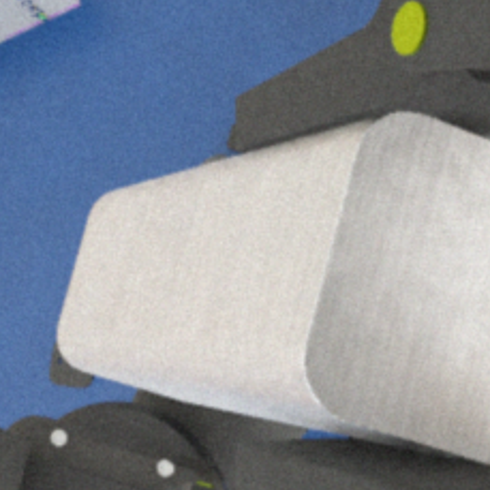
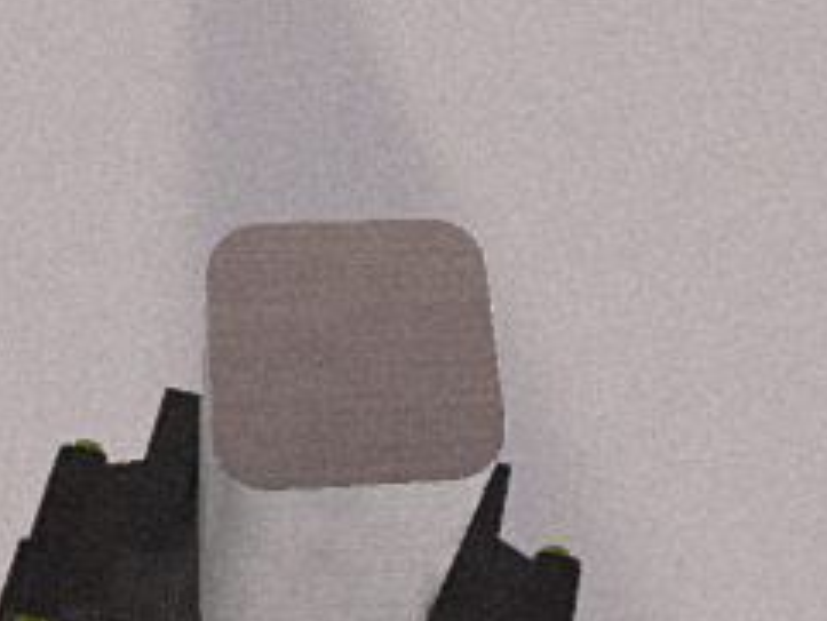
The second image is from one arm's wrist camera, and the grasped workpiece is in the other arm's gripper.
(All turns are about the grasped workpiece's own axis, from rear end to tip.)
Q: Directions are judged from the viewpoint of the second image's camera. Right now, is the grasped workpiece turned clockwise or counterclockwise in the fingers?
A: Counterclockwise

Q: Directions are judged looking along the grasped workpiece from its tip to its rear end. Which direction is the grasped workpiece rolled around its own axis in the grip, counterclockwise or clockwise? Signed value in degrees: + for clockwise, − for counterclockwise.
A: -17

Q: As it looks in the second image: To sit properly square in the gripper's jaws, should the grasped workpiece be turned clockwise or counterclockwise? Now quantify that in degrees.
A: Clockwise, 17°

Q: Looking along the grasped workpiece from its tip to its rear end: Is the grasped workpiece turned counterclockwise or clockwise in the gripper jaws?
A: Counterclockwise
